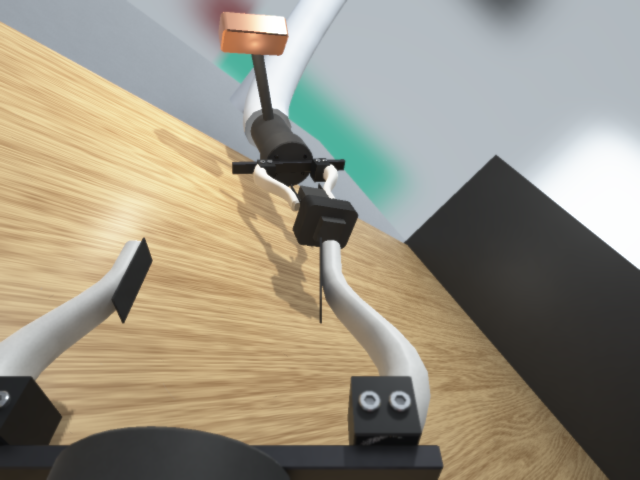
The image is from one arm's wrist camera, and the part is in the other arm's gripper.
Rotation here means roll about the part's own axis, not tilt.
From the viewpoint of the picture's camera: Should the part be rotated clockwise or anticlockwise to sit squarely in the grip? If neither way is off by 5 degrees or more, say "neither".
Anticlockwise

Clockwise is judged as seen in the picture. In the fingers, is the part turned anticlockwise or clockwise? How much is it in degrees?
Clockwise, 12 degrees
